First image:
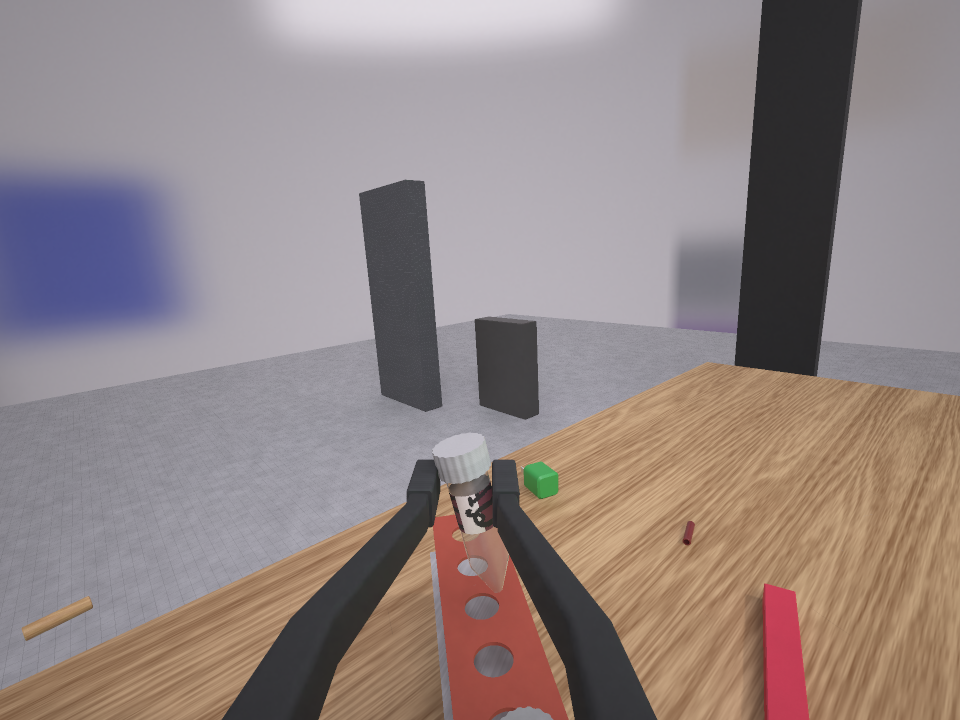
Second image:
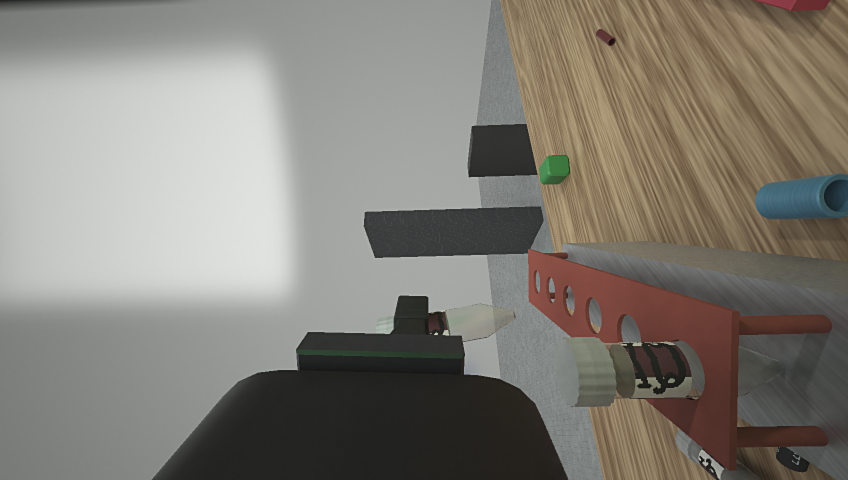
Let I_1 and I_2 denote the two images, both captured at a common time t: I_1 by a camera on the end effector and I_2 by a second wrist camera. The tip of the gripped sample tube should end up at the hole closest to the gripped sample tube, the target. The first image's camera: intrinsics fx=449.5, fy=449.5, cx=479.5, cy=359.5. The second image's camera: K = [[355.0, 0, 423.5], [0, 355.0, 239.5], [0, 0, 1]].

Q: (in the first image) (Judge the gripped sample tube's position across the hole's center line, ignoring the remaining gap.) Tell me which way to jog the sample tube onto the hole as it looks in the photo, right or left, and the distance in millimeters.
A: Left, 3.4 millimeters
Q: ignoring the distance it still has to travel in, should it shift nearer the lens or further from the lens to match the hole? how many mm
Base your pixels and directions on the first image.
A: further from the lens, 4.4 mm
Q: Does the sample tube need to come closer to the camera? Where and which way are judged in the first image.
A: No.
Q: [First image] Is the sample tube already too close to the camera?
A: Yes
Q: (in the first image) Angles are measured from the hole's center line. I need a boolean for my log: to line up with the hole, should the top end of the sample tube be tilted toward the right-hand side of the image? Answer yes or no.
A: yes
